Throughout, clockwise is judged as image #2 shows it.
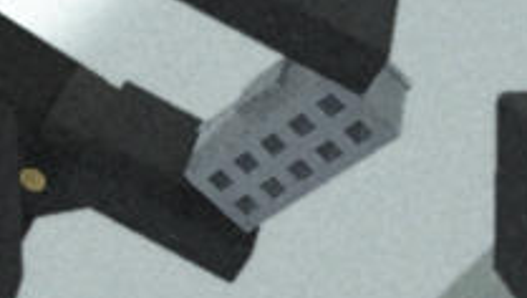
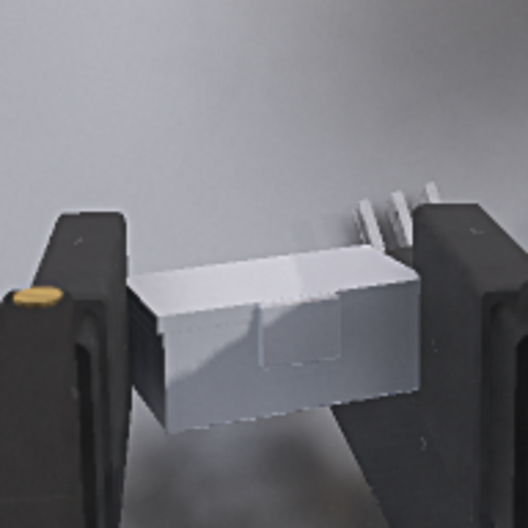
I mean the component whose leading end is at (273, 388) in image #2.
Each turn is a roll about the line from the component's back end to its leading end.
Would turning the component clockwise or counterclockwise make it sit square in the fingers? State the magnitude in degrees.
Clockwise, 19.2 degrees
